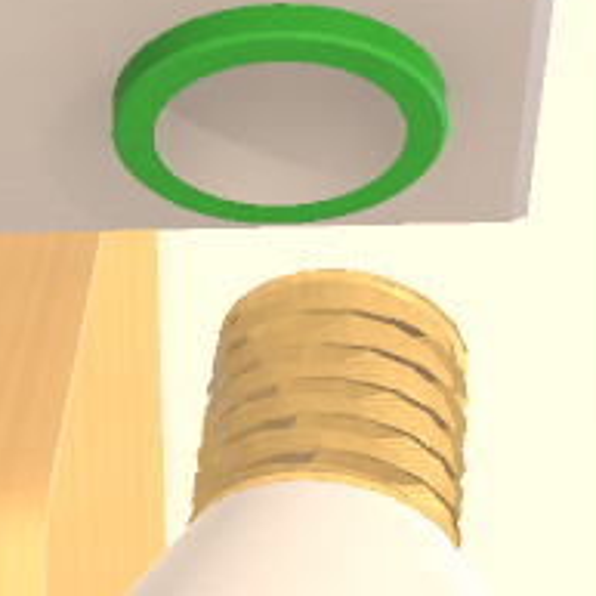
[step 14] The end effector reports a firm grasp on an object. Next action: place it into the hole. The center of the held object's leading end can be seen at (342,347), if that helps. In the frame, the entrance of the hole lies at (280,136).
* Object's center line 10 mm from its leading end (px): (330,472)
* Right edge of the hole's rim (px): (406,132)
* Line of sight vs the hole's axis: 55.6 degrees
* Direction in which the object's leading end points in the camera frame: [0.10, -0.63, 0.77]
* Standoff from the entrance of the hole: 0.0170 m
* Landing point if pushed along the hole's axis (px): (333,133)
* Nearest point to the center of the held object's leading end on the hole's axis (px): (285,349)
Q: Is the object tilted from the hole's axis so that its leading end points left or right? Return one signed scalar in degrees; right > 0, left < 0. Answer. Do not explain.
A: 6.3
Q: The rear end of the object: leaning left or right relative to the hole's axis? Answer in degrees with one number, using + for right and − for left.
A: -6.3
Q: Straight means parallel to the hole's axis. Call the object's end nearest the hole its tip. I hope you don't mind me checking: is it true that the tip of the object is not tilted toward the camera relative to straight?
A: Yes
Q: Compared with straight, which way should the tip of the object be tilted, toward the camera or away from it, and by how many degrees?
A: Toward the camera, 10.1°
